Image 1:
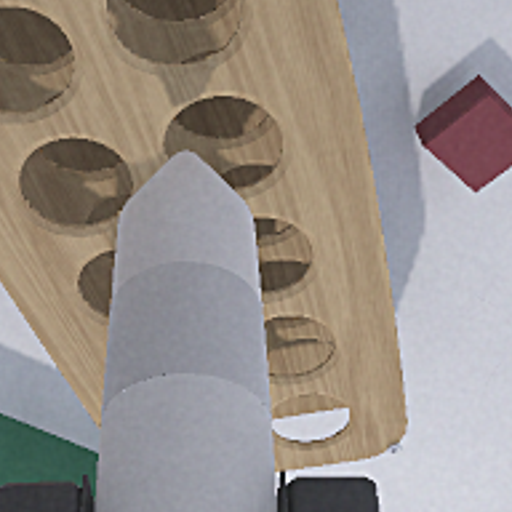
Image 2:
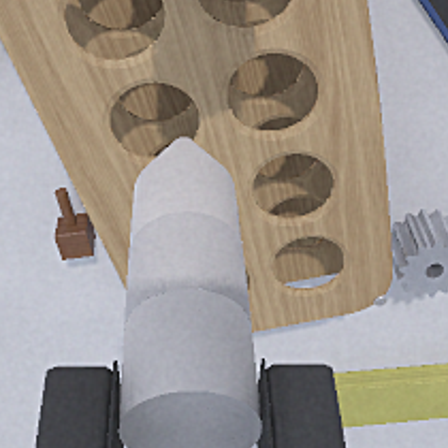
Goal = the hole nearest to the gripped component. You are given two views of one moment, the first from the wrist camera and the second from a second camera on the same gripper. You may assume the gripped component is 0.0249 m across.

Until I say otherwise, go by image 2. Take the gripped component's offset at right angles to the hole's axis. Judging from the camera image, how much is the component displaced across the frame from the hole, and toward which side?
8.0 mm toward the right
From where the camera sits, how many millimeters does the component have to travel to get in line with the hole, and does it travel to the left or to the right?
8.0 mm, to the left
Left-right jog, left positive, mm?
8.0 mm
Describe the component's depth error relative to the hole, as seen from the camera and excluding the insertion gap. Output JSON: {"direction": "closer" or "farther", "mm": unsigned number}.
{"direction": "farther", "mm": 2.1}
